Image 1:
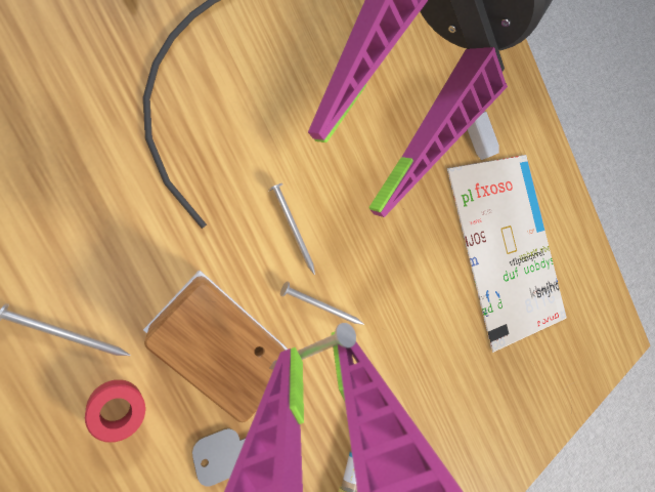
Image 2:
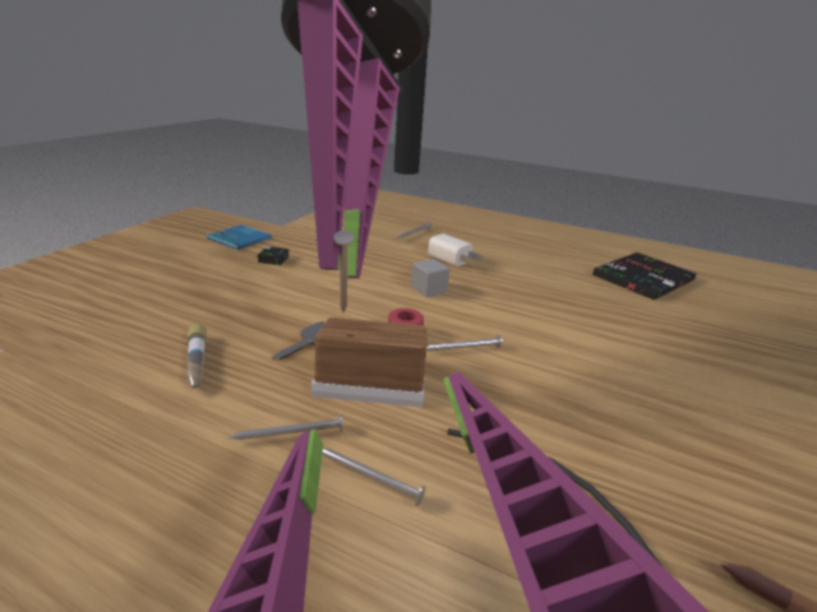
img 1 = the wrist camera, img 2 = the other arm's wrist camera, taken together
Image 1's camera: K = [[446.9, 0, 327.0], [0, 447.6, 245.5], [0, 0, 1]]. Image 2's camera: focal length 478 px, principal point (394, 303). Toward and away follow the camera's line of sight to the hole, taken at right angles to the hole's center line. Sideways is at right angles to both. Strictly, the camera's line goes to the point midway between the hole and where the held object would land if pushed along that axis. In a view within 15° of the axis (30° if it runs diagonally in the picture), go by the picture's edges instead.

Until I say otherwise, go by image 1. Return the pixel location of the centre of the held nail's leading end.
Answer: (269, 368)

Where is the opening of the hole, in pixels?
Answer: (259, 351)

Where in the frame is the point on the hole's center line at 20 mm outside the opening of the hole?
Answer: (266, 364)

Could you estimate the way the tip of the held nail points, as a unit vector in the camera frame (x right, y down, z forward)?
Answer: [-0.59, 0.41, 0.70]

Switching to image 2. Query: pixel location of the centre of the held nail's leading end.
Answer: (343, 312)

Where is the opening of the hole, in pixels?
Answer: (351, 335)

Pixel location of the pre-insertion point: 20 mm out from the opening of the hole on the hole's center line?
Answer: (352, 301)

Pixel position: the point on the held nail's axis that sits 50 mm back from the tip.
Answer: (343, 247)

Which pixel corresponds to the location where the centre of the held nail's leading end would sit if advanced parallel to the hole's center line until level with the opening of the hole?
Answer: (342, 333)

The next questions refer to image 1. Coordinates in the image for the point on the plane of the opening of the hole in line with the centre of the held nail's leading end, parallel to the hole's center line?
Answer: (264, 360)

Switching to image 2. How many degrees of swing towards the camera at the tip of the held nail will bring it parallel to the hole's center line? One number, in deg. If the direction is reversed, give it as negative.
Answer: 34

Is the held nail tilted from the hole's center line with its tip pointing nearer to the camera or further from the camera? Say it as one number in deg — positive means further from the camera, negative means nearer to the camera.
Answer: 34

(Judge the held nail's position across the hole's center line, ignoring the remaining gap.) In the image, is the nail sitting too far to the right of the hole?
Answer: No

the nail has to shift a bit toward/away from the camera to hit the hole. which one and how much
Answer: toward, 2.1 mm

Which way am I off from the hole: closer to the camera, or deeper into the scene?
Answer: Deeper into the scene.
